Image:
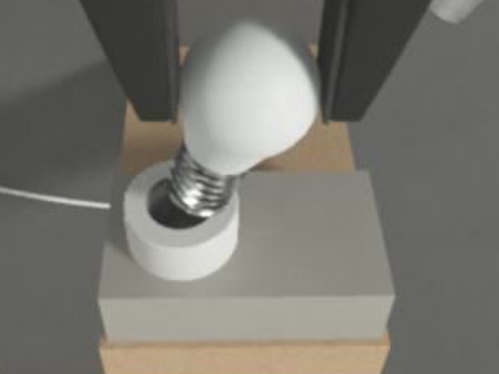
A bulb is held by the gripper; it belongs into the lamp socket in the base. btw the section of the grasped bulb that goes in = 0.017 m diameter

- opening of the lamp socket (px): [180, 201]
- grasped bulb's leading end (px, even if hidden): [197, 190]
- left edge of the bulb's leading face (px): [167, 185]
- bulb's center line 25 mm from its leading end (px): [231, 122]
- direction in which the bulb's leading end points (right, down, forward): [-0.33, 0.67, 0.67]
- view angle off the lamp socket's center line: 38°
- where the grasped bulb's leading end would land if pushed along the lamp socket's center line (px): [197, 208]
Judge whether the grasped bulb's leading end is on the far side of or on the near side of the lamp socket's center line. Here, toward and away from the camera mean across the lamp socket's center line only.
near side
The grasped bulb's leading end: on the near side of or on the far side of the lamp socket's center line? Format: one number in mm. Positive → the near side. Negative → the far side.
2.5
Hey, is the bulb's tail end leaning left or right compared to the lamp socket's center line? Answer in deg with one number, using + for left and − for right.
-19
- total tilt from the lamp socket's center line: 19°
